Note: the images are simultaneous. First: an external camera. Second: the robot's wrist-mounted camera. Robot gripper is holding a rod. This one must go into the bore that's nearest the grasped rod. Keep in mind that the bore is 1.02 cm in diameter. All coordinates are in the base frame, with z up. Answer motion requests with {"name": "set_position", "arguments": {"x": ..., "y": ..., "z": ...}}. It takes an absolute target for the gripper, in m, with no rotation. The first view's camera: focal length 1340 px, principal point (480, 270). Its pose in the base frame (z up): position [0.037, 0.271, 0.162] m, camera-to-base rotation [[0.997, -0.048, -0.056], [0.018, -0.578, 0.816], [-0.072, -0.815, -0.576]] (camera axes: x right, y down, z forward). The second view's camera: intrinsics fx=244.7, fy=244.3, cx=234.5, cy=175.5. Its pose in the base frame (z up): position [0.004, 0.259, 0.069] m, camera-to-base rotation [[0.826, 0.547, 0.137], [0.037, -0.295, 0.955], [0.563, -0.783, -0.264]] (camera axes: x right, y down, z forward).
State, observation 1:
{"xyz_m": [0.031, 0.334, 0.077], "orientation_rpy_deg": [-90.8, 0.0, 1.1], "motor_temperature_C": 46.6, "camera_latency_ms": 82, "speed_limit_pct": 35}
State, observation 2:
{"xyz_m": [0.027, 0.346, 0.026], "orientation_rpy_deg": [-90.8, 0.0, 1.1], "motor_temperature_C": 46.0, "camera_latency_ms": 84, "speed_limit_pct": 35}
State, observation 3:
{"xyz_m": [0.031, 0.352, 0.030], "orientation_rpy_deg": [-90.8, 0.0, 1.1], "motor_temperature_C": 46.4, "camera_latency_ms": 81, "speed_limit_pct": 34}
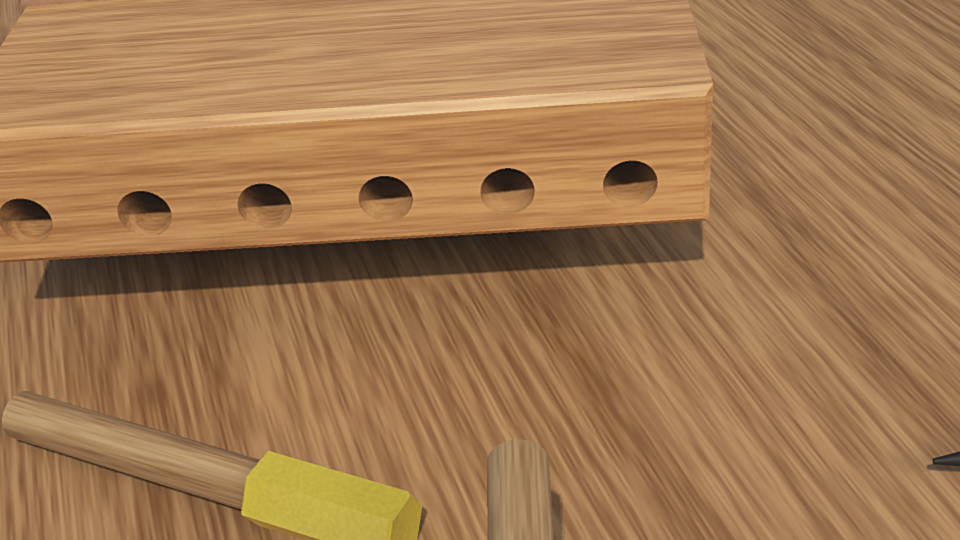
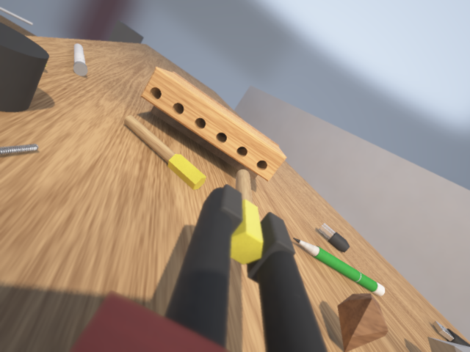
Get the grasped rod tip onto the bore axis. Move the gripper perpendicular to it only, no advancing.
{"name": "set_position", "arguments": {"x": 0.031, "y": 0.352, "z": 0.030}}
